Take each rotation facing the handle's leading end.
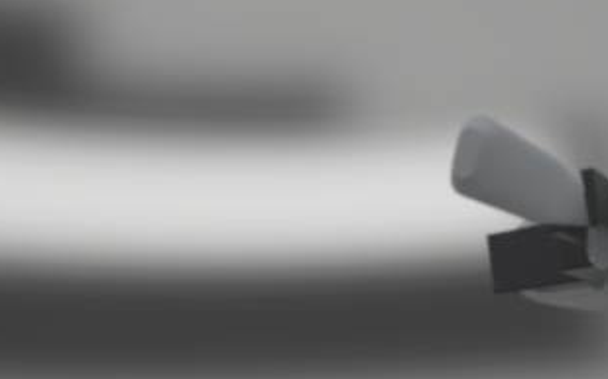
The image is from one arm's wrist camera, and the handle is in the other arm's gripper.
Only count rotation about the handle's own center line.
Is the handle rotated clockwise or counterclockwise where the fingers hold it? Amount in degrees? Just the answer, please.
23 degrees clockwise
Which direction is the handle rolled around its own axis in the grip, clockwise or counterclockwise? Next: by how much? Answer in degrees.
23 degrees clockwise
